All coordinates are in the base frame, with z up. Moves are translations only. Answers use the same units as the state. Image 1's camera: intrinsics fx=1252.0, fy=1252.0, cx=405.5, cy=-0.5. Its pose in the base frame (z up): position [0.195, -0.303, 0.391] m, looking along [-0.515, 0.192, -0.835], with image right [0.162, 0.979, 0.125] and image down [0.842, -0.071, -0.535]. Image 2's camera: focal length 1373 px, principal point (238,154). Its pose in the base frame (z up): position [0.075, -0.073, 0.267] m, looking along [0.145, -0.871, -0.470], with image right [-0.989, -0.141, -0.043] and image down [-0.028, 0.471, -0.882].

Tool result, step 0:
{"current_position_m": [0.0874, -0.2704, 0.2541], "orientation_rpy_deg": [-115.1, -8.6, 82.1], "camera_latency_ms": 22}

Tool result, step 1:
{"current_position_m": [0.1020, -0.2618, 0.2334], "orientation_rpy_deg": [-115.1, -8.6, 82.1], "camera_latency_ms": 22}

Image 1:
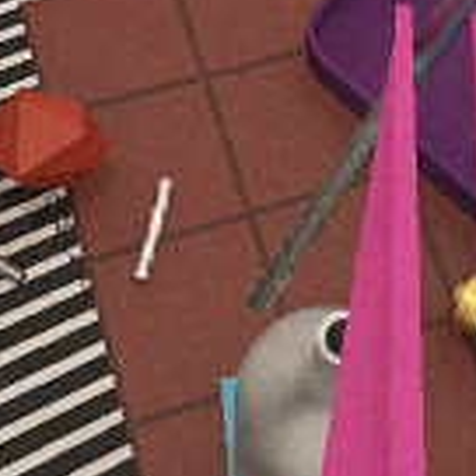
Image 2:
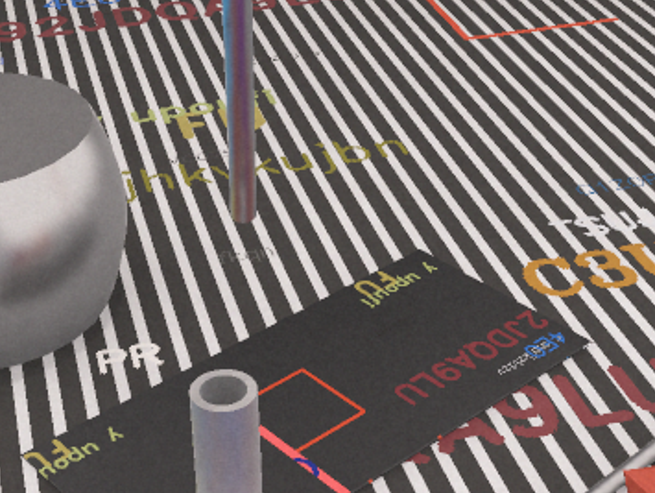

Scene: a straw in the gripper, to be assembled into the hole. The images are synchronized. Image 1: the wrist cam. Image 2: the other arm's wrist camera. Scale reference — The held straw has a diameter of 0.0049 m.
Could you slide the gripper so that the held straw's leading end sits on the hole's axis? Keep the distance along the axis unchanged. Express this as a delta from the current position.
[0.0020, 0.0198, 0.0000]
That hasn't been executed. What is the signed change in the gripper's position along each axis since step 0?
[0.0146, 0.0086, -0.0207]
